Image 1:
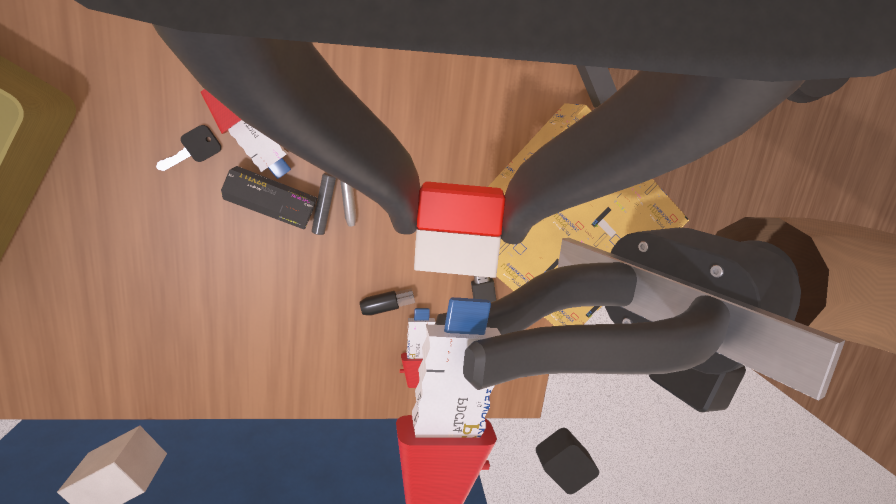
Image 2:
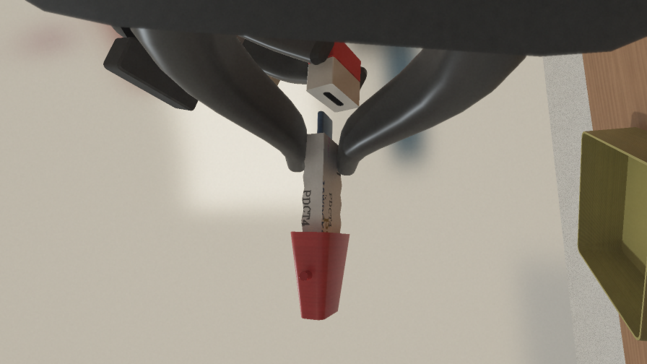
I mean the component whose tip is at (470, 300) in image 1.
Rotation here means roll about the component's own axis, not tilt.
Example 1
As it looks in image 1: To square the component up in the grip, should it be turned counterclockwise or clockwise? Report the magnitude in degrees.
21° counterclockwise
